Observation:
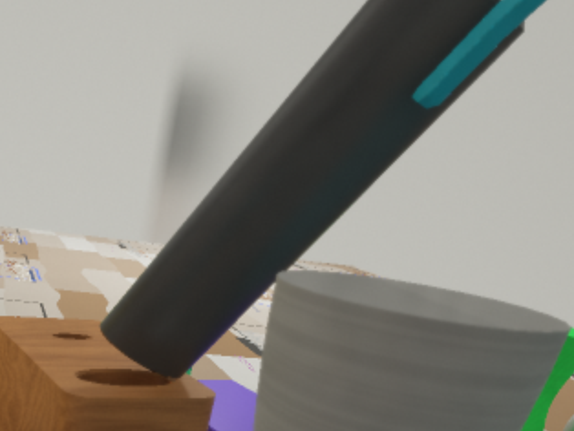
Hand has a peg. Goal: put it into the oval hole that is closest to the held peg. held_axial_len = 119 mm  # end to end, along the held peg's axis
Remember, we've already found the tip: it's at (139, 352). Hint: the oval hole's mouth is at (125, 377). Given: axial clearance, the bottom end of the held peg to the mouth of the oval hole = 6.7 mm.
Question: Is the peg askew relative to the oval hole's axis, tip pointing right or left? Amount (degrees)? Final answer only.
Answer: 28° left

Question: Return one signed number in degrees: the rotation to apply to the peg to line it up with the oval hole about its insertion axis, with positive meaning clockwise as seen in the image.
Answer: -20

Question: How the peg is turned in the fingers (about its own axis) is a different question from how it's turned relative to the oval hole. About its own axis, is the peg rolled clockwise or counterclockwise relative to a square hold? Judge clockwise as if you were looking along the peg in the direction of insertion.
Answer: clockwise

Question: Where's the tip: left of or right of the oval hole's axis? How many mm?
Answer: 2.9 mm right

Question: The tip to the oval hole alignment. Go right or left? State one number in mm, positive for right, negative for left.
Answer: -2.9

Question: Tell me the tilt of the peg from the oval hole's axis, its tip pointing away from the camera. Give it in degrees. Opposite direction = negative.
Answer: 17

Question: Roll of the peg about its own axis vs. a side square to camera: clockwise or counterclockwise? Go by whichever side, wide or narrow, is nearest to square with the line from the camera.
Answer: counterclockwise

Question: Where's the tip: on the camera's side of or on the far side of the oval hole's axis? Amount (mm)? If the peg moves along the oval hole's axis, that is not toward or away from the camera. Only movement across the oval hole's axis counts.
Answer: 6.6 mm to the far side

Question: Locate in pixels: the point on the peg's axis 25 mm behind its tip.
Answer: (190, 296)

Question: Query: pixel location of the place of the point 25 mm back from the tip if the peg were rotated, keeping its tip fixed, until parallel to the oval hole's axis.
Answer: (153, 274)

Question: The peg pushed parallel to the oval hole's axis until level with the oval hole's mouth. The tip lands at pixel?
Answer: (135, 372)
